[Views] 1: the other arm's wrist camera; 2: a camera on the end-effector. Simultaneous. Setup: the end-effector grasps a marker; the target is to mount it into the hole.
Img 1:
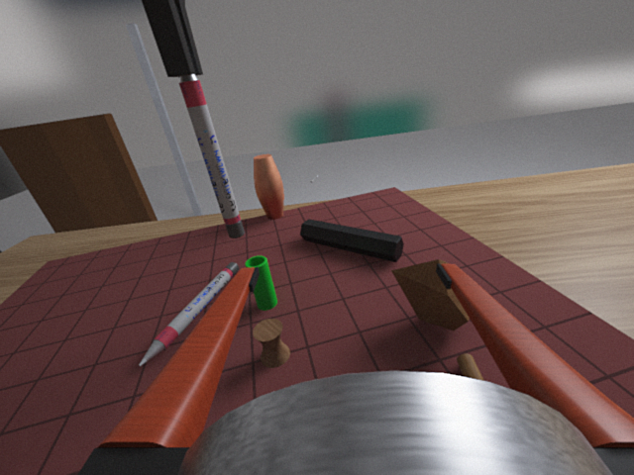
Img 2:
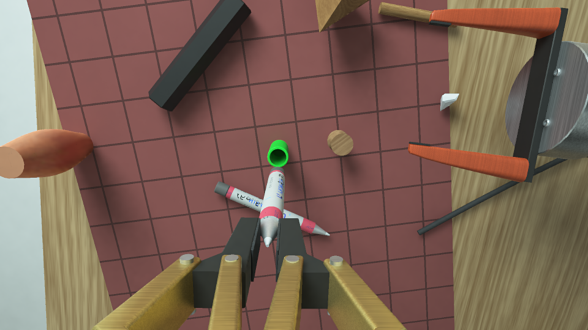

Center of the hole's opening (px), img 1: (255, 261)
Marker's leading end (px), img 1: (237, 235)
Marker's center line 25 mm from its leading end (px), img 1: (228, 206)
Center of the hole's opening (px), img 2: (277, 157)
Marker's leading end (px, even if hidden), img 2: (277, 173)
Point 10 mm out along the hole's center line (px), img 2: (277, 159)
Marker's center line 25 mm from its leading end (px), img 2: (276, 181)
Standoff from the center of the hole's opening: 27.3 mm
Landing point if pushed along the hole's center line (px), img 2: (278, 166)
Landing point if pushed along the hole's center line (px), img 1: (245, 263)
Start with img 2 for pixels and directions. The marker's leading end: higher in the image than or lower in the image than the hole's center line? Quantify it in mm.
Lower, 8.8 mm
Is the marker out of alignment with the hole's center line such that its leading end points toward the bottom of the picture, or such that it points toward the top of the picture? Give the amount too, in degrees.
Up, 0.7°
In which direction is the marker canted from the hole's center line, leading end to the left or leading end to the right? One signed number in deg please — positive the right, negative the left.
0.1
